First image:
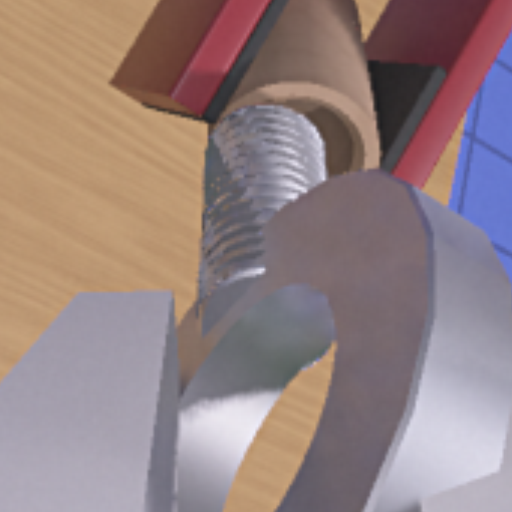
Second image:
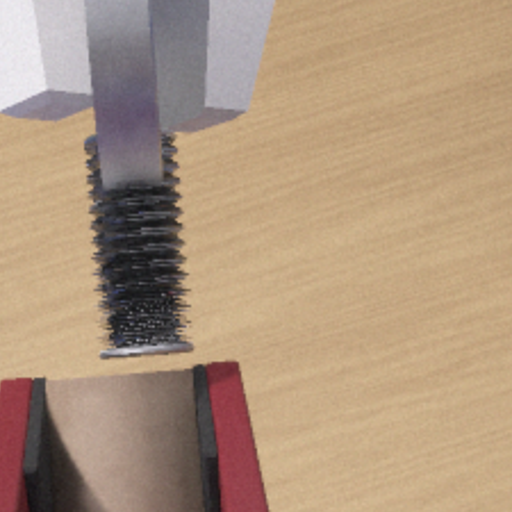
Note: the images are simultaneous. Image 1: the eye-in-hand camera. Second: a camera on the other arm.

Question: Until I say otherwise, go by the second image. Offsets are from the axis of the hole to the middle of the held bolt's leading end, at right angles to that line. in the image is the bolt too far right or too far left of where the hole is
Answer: too far right
